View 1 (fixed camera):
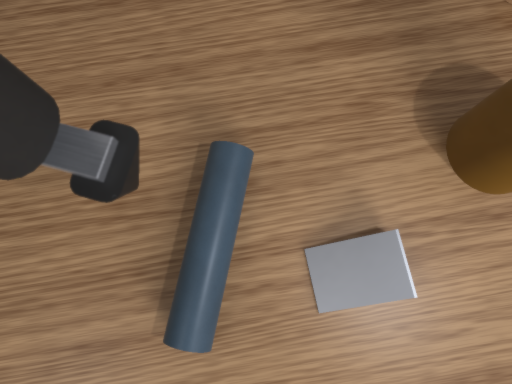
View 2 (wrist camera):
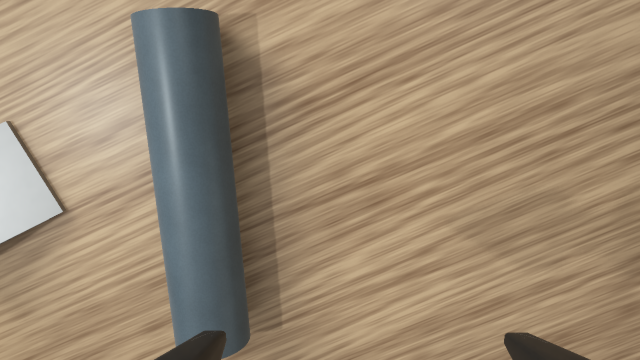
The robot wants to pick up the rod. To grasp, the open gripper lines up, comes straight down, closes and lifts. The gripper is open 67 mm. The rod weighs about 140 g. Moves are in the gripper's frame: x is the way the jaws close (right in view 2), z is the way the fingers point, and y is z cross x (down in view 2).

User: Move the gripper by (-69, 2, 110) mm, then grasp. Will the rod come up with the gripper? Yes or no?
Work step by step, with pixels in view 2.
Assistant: Open fingertips: (135, 217) and (271, 217)
Their height above the table: 9 mm
Way in: clear.
The fingers overlap it by 27 mm from their tips.
Width at the pads: 35 mm
Once gripped, the pads press on it head-on.
Weight: about 140 g
Center of mass: (196, 189), 16 mm horizontally from the middle of where it's gripped
The pads can hold that.
Answer: Yes

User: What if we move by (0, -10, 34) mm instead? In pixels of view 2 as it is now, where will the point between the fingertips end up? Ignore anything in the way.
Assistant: (355, 248)

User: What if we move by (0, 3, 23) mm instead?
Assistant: (357, 303)
